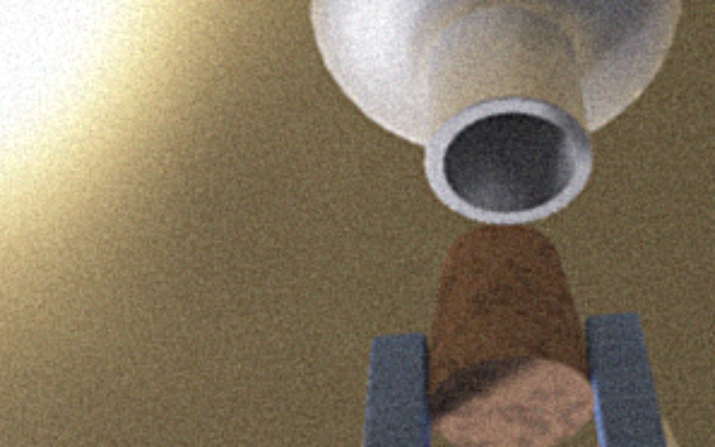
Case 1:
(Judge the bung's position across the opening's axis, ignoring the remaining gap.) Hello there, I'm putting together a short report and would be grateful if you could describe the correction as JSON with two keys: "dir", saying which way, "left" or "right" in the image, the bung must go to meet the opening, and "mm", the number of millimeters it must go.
{"dir": "right", "mm": 2.4}
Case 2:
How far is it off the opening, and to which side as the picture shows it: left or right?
2.4 mm to the left
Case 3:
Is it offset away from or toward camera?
Away
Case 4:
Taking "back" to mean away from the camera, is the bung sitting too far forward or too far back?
too far back
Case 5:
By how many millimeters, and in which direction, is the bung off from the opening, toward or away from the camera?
1.4 mm away from the camera
